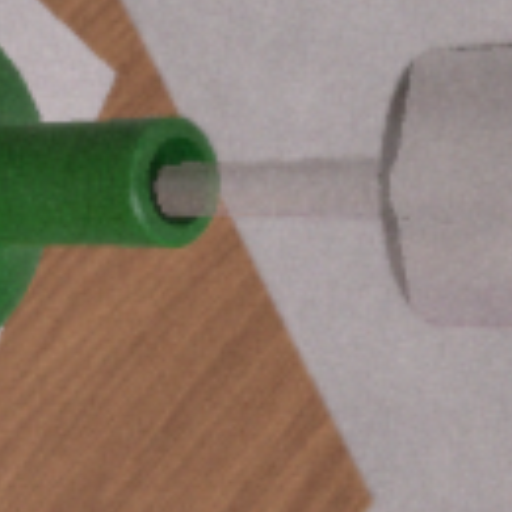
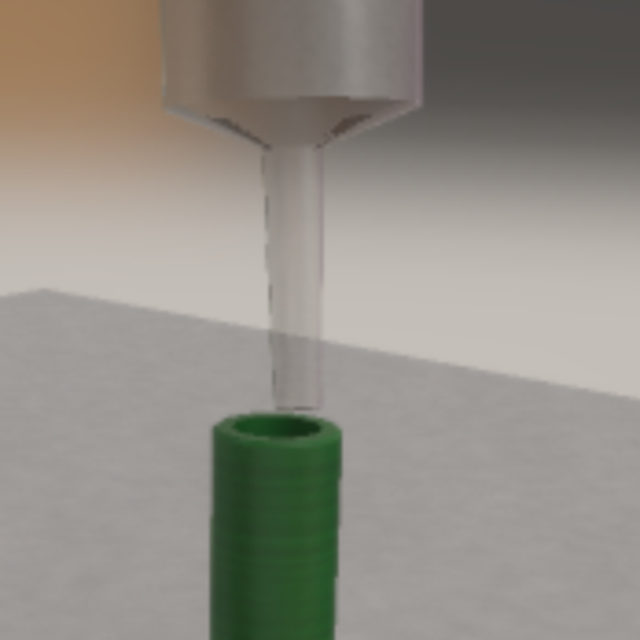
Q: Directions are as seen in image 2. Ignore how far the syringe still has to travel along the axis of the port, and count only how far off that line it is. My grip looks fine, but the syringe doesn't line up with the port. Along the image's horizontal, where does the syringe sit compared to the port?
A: To the right of it.
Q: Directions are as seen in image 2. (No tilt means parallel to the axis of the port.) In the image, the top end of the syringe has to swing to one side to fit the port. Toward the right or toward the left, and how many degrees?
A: Toward the right, 3°
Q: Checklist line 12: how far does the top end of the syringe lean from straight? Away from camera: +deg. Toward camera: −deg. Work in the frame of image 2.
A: 10°
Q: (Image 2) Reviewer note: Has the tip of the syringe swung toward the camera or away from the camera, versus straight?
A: The tip has swung 10° toward the camera.
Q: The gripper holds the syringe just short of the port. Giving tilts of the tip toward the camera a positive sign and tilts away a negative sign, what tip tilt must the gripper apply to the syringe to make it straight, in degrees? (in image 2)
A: -10°
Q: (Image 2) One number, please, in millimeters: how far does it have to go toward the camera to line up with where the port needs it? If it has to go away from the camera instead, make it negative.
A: -3.4 mm
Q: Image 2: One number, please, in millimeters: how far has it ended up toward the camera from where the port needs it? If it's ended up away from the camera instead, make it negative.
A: +3.4 mm
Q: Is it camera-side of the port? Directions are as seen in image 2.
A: Yes.
